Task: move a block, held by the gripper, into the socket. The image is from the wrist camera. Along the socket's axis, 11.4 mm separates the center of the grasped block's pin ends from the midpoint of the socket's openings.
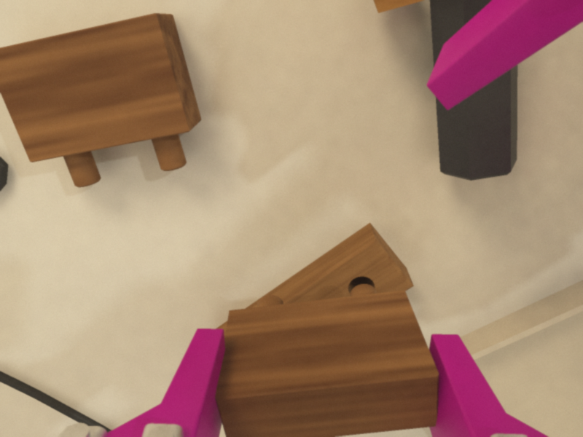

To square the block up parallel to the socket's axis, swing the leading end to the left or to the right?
Right
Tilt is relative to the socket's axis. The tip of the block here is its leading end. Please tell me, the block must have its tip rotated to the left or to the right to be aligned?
To the right.
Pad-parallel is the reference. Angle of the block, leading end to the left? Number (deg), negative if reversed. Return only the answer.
+3
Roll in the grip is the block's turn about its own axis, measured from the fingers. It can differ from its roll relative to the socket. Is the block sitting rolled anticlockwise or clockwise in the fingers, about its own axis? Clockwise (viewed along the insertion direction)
Anticlockwise
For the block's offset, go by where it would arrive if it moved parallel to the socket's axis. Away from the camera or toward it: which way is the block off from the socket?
toward
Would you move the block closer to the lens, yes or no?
No
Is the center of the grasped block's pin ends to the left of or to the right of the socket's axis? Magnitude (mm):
Left, 3.3 mm
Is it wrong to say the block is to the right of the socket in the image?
Yes
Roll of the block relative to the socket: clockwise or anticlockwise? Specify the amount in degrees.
Clockwise, 32°
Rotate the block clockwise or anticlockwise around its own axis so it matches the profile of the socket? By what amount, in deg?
Anticlockwise, 32°
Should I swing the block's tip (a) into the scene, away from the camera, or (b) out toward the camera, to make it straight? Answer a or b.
a
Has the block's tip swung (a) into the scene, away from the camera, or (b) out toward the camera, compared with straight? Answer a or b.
b
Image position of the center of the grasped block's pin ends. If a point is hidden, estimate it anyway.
[316, 299]
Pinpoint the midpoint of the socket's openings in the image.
[327, 310]
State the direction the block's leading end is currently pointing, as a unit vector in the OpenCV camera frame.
[-0.02, -0.45, 0.89]
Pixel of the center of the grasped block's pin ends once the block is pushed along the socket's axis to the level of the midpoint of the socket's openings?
[315, 280]
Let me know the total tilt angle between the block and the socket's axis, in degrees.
5°
